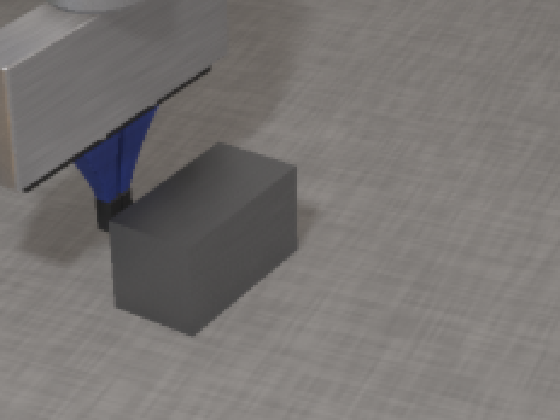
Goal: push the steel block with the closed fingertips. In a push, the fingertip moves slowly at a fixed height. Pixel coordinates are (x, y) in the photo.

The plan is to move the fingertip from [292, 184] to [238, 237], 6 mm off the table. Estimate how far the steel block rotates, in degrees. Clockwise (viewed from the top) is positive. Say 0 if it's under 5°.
0
